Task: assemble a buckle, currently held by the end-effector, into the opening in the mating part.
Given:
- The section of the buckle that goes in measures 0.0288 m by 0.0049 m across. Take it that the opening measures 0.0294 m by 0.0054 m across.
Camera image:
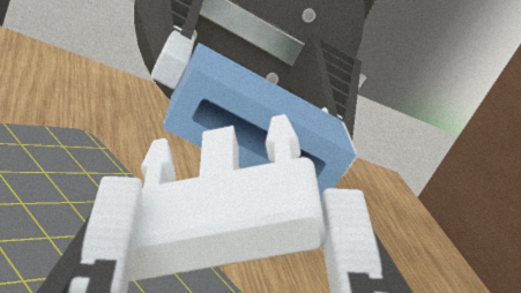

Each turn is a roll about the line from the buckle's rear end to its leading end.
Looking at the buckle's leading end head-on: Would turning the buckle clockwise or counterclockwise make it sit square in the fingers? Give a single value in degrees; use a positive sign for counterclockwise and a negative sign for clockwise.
+16
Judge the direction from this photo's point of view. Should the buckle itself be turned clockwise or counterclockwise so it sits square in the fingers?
clockwise
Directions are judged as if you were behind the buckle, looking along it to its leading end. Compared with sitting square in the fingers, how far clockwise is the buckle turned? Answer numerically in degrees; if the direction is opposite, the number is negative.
-16
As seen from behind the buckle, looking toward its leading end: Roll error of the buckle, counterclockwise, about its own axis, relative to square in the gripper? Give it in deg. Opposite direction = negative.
+16
